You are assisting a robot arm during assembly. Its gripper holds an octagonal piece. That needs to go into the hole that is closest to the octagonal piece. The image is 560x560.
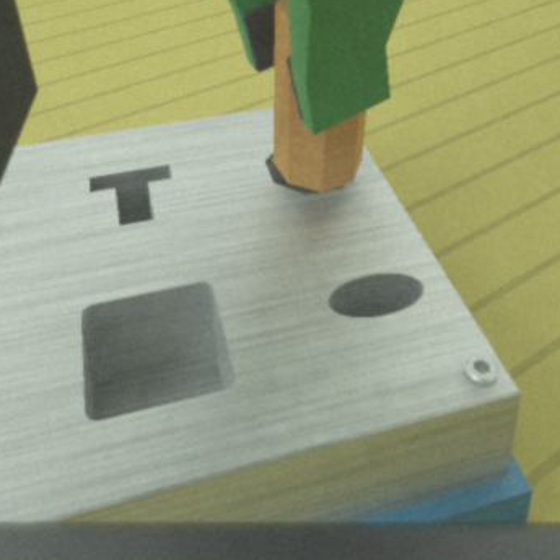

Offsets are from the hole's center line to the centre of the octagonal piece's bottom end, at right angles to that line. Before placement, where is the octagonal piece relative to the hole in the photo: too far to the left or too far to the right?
It's too far to the right.

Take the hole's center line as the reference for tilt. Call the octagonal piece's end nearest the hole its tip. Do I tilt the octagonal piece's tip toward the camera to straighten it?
Yes.

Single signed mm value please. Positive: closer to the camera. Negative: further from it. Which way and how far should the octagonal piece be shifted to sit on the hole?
-5.6
